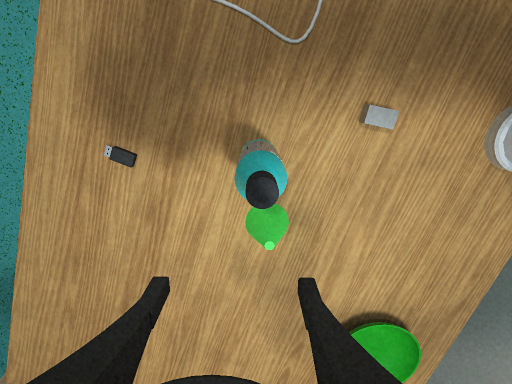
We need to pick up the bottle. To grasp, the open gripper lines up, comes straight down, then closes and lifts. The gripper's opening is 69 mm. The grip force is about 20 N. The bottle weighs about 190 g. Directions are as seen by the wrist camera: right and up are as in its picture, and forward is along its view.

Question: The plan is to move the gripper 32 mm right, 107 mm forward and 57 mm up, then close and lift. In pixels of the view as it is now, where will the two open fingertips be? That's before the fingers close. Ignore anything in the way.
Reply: (239, 183) and (315, 184)

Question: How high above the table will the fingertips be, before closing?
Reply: 130 mm

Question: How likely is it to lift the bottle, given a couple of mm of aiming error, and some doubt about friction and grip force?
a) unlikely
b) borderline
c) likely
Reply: c
